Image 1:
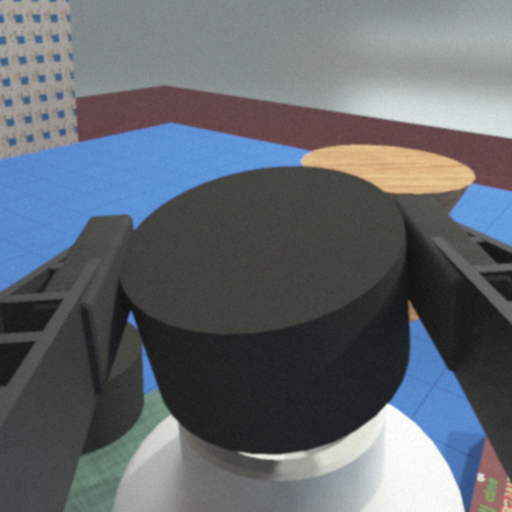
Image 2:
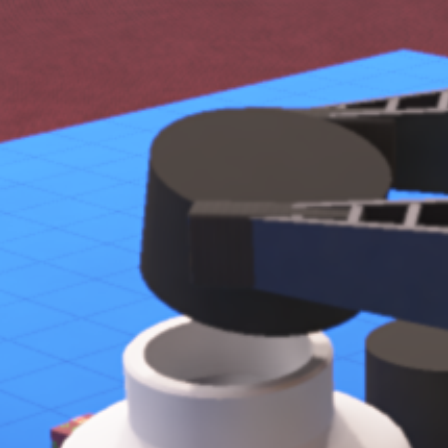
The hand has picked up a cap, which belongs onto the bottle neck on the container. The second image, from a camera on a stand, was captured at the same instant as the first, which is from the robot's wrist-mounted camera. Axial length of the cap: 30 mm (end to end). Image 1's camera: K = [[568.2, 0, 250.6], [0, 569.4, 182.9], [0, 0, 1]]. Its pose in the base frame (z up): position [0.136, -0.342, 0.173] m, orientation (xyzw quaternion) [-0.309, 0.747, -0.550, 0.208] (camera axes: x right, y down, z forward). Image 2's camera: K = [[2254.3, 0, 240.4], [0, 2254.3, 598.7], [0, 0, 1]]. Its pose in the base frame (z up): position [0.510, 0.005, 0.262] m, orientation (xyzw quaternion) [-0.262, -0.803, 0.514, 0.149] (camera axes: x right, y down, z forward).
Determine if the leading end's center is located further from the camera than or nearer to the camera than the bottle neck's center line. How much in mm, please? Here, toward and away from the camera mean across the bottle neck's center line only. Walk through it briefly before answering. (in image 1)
Image 1: leading end at (280, 342), bottle neck at (279, 393)
Image 2: leading end at (256, 274), bottle neck at (228, 349)
Let g be the gap along the axis, d the offset away from image 1's camera, and s the offset to the right in image 1
s ≈ 0.6 mm
In image 1 it looks 10.8 mm out along the axis: 0.78 g + 0.63 d = 10.8
In image 2 it looks 7.6 mm across the axis (right is positive): -0.97 d + 0.23 s = 7.6
Solving: g = 20.1 mm, d = -7.7 mm
Answer: 7.7 mm nearer
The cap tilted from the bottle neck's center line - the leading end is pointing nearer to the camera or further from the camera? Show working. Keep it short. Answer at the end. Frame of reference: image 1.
If it were straight, the cap would be seen about 56° from end-on
It's seen about 46° from end-on
Its rear end leans 56 - 46 = 10° nearer to the camera, so its leading end points further from the camera
Answer: further
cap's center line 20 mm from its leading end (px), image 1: (266, 272)
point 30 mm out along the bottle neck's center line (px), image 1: (274, 287)
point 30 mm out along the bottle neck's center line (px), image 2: (223, 235)
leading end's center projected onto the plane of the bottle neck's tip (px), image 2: (259, 350)
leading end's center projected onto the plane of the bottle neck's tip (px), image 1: (283, 414)
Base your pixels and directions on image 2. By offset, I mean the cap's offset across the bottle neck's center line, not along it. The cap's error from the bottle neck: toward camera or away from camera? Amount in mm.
Toward camera, 1.1 mm.
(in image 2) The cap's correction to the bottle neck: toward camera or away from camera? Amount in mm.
Away from camera, 1.1 mm.
